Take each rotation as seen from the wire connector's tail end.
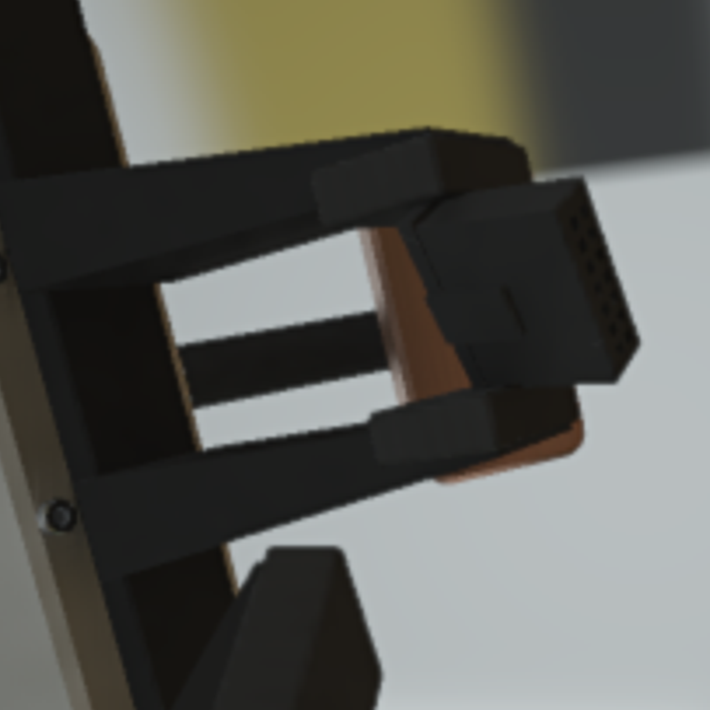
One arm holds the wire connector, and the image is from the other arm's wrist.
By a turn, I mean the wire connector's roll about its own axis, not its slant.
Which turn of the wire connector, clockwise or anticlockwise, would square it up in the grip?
anticlockwise
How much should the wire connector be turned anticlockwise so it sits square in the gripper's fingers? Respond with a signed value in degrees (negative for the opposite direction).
27
